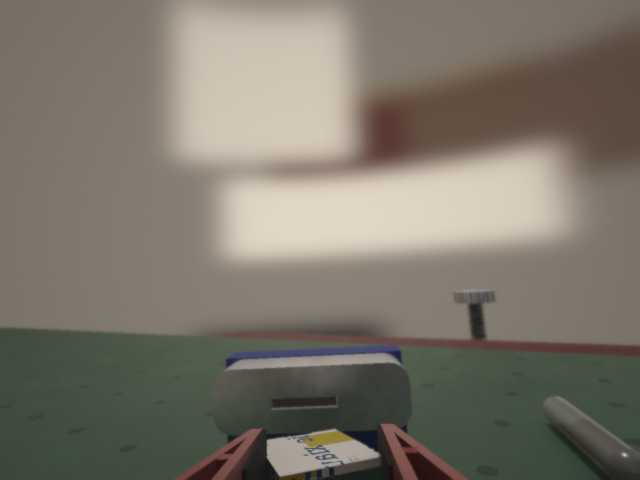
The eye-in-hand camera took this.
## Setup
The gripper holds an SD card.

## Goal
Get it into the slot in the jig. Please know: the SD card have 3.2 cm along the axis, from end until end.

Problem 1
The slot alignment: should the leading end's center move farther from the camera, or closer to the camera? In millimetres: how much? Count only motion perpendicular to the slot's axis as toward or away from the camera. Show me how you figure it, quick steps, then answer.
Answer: Leading end at (297,439), slot at (304,402)
Gap along the axis ≈ 35.4 mm
Pushed straight in, it lands at (306,400)
Its miss has a component of 3.3 px closer to the camera
Scale that way ≈ 2.65 px/mm
Offset = 3.3 / 2.65 = 1.2 mm
Answer: farther, 1.2 mm
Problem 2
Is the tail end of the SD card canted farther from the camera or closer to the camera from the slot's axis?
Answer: closer
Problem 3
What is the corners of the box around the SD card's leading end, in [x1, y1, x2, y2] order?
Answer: [256, 429, 335, 449]
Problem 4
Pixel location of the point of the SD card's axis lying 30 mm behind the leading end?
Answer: (331,468)
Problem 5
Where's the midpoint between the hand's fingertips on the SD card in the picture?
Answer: (322,451)
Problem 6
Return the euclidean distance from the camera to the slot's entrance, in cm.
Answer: 15.5 cm
